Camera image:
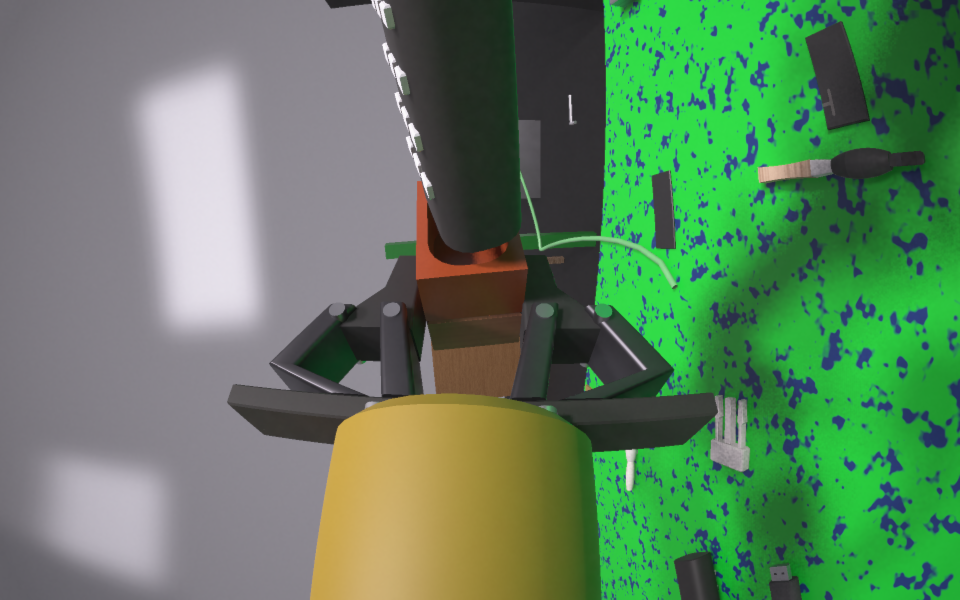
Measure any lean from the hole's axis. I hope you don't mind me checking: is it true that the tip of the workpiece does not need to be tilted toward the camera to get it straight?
No
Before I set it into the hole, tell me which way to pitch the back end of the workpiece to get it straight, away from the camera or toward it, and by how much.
Away from the camera by 2°
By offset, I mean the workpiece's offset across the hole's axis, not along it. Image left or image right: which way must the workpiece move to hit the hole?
Image left
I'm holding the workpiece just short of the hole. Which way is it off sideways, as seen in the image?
Right.
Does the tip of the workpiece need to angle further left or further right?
Further left
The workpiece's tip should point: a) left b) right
a
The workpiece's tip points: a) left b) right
b
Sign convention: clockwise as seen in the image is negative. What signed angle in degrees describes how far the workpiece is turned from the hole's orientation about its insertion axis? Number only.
13
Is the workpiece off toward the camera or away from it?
toward
